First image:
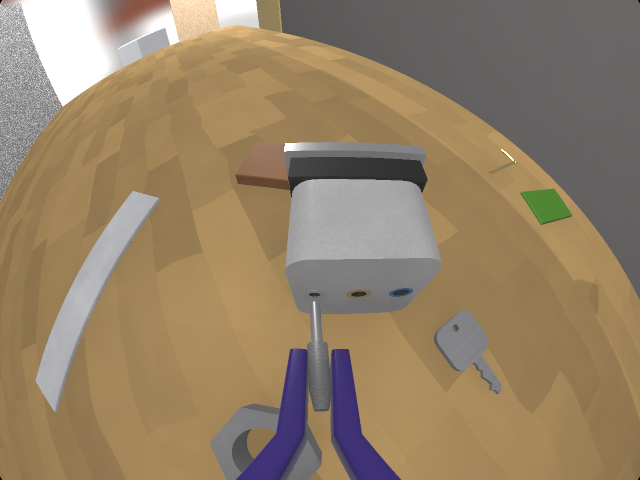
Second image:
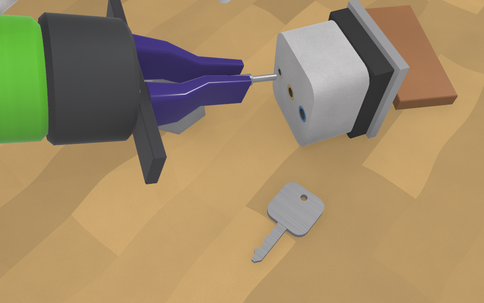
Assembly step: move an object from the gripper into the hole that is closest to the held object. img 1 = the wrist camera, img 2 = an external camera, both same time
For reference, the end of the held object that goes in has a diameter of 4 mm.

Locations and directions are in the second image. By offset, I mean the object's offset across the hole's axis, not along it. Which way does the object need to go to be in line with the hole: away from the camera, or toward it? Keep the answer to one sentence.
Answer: It needs to go toward the camera.
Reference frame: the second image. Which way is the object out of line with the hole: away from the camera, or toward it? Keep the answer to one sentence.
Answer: It is out of line away from the camera.
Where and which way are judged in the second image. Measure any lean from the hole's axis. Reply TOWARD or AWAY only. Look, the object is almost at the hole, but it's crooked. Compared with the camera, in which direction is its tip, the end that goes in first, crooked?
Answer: AWAY
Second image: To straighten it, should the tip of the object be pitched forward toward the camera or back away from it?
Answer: The tip should be pitched forward toward the camera.
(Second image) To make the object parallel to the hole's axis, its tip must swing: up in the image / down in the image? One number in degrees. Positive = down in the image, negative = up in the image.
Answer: -7
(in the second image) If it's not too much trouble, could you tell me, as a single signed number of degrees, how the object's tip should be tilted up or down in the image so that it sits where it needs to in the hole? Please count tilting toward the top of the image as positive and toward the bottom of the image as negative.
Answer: +7°
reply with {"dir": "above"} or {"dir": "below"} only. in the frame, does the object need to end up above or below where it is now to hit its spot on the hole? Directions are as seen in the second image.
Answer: {"dir": "above"}
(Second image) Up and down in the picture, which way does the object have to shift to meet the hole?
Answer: Up
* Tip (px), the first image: (314, 303)
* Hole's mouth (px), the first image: (314, 294)
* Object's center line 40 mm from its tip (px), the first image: (321, 406)
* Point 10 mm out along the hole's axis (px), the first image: (314, 320)
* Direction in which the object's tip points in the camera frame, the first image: [-0.06, -0.66, 0.75]
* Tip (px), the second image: (275, 76)
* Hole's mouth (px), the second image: (279, 72)
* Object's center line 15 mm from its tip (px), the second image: (254, 79)
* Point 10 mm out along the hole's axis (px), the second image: (264, 76)
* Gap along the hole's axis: 2 mm
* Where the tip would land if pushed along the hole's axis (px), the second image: (279, 75)
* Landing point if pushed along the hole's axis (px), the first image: (314, 297)
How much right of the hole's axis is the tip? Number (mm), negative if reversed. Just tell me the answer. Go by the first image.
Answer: 0
